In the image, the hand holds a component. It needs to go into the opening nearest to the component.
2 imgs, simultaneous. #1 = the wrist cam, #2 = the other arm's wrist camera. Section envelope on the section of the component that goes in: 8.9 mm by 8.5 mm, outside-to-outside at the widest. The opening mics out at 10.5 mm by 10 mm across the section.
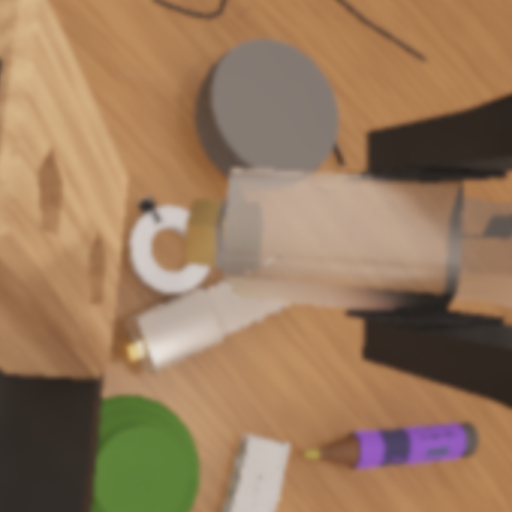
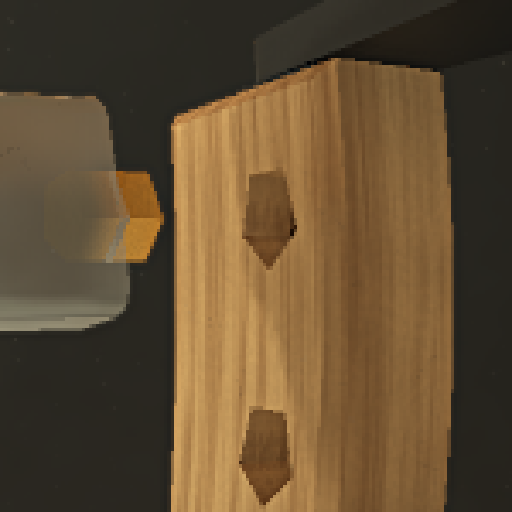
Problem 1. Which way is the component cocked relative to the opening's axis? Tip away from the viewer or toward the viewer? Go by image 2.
Away
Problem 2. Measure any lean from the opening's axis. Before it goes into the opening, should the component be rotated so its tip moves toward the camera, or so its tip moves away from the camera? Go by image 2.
It should be rotated so its tip moves toward the camera.
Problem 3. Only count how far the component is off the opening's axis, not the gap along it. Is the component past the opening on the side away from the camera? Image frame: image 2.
Yes
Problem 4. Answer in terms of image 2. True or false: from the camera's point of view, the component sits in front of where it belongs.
False
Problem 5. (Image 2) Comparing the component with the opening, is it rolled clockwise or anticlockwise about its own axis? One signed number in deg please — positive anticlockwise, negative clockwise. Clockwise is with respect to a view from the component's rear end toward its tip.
9.8
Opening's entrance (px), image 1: [97, 270]
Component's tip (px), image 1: [190, 234]
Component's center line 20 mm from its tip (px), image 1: [337, 244]
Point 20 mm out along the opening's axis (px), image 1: [244, 272]
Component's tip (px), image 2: [140, 216]
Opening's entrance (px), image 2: [268, 215]
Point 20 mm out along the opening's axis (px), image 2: [95, 210]
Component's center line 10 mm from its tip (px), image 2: [55, 214]
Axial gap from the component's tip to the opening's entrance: 12.4 mm
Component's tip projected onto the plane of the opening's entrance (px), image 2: [241, 219]
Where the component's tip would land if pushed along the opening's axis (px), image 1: [101, 234]
